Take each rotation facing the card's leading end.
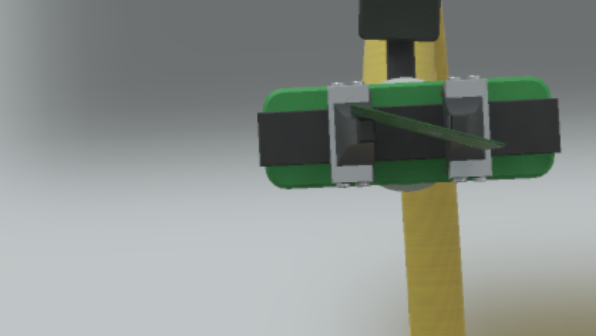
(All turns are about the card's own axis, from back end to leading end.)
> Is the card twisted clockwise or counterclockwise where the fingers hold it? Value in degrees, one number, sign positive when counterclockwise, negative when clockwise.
-17
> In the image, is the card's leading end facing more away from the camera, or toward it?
toward
